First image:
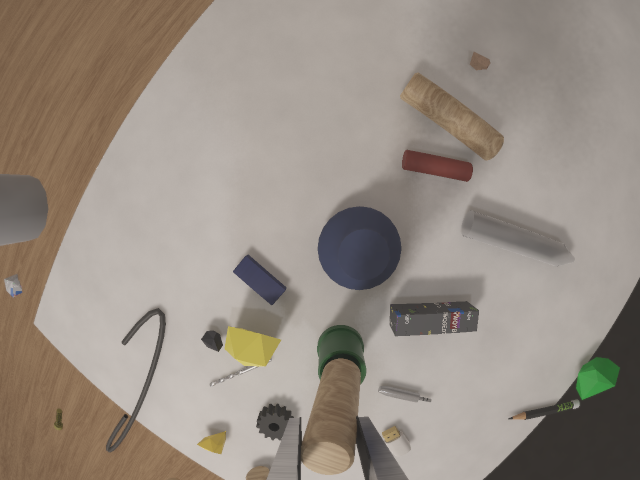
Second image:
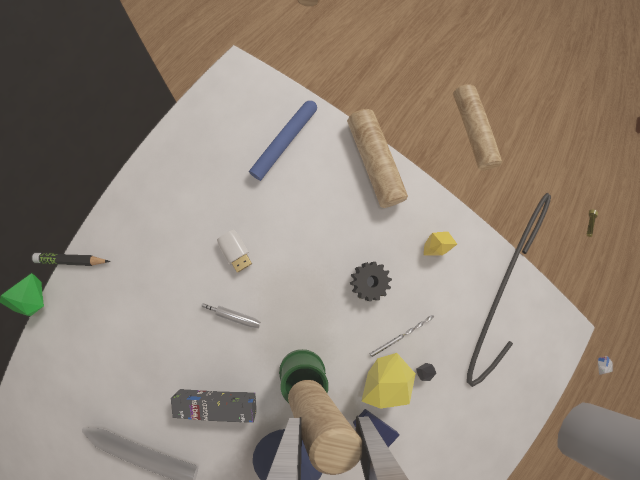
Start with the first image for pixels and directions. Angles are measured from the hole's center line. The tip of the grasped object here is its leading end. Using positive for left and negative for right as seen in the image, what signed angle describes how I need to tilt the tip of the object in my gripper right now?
6°
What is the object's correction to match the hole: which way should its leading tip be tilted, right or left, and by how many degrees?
Left, 6 degrees
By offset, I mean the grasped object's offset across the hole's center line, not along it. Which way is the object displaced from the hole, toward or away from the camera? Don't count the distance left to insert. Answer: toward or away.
toward
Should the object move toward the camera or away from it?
away
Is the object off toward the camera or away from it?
toward
